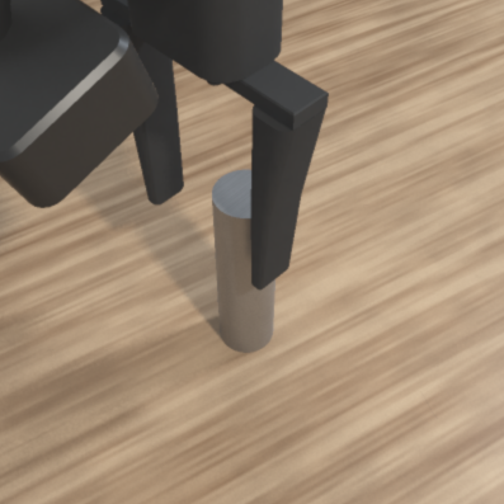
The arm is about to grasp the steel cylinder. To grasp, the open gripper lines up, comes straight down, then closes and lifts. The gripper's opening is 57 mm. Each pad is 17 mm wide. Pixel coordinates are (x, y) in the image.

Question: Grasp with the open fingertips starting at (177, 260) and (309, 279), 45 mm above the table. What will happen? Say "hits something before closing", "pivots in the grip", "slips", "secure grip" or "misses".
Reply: secure grip
